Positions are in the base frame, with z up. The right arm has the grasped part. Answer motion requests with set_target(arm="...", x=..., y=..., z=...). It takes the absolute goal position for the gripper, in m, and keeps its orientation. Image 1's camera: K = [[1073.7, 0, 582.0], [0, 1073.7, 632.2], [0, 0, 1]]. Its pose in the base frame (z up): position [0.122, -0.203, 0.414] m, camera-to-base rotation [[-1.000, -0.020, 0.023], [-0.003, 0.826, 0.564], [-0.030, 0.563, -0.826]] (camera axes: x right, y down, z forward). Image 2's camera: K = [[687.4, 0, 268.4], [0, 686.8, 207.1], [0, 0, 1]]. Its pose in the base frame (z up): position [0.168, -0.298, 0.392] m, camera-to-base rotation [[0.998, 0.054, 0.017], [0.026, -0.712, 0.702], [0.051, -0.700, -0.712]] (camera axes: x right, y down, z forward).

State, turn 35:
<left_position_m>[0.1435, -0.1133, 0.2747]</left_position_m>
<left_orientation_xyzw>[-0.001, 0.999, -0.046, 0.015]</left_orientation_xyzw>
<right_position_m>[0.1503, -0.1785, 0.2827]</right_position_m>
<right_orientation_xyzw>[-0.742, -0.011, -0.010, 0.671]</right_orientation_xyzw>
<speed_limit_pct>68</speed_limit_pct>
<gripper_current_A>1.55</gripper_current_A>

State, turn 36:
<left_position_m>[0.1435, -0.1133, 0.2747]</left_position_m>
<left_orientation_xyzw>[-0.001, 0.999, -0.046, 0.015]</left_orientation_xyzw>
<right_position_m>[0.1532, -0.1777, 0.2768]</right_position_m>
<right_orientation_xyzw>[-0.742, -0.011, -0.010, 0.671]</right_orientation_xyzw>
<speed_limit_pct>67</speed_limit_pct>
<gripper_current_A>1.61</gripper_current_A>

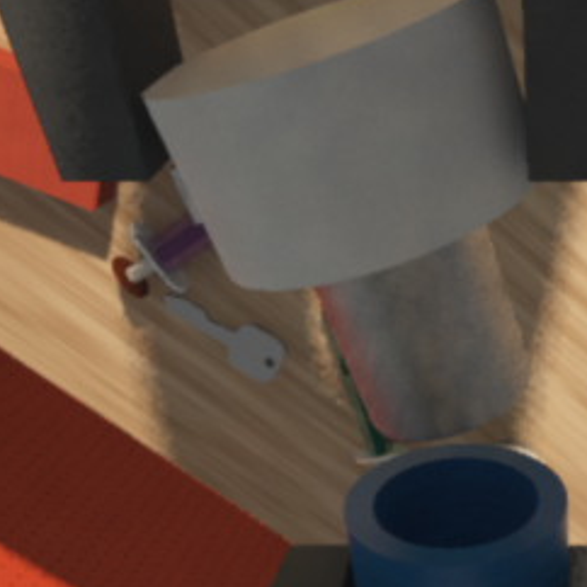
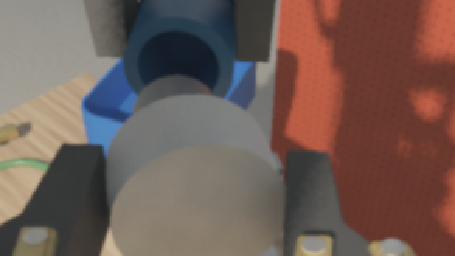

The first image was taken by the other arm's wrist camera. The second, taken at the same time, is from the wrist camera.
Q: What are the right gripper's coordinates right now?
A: [0.1532, -0.1777, 0.2768]
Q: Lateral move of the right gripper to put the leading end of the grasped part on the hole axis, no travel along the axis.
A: set_target(arm="right", x=0.1530, y=-0.1771, z=0.2830)
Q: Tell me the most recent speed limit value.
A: 67%
